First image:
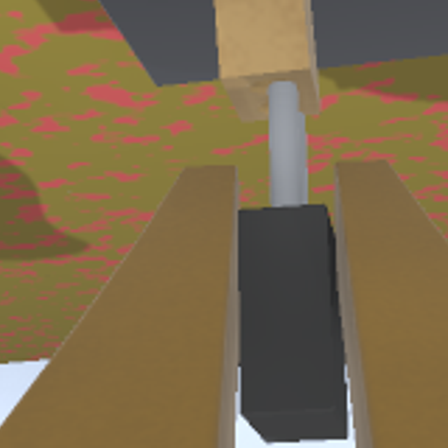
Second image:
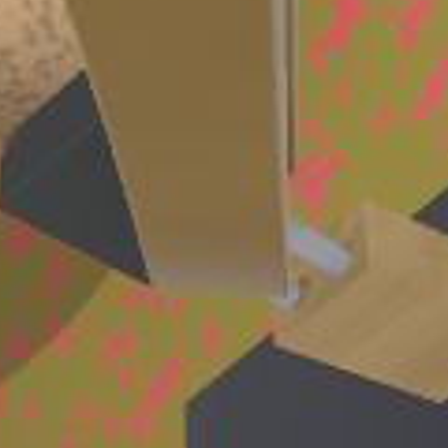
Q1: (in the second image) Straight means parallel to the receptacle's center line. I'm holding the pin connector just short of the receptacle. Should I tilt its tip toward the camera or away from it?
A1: Toward the camera.
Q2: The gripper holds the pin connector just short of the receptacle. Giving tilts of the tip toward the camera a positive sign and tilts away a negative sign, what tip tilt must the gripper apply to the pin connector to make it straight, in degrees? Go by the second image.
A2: +4.1°
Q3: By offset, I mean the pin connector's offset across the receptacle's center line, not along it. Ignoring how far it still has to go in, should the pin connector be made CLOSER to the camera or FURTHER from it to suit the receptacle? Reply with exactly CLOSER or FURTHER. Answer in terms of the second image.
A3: FURTHER
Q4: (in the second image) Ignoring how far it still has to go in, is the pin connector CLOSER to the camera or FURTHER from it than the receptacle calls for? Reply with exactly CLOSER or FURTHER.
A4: CLOSER
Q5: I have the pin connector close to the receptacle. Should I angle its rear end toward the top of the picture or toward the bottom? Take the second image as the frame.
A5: Bottom
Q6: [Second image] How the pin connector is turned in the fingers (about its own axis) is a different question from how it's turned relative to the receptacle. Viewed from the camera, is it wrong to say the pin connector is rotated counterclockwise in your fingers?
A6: No
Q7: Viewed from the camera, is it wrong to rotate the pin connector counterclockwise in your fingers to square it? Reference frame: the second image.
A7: Yes
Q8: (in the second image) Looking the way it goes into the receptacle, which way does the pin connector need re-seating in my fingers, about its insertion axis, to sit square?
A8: Clockwise
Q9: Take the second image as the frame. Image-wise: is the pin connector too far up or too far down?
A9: Too far down
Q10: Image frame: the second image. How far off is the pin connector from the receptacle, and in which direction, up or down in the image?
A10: 1 mm down
